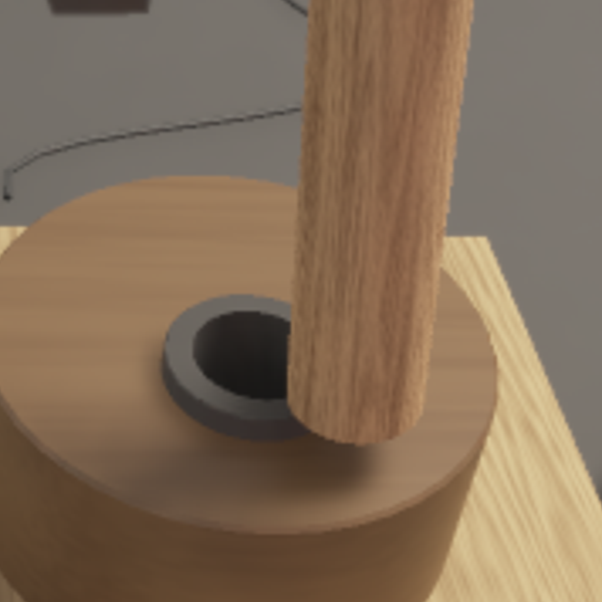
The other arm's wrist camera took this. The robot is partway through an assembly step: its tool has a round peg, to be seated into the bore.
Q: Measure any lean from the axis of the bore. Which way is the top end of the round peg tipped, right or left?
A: It's tipped left.
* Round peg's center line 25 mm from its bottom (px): (363,297)
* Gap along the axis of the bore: 7 mm
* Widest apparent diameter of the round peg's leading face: 136 px
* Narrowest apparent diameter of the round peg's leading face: 90 px
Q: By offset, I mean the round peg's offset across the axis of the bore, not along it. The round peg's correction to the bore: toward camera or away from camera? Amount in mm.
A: Away from camera, 14 mm.
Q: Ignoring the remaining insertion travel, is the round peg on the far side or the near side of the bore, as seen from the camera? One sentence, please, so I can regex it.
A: It is on the near side.
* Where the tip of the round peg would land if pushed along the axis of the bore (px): (348,421)
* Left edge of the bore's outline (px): (193,339)
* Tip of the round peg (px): (354,396)
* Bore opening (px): (256,354)
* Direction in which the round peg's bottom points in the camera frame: [-0.01, 0.83, 0.56]
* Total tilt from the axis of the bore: 7 deg
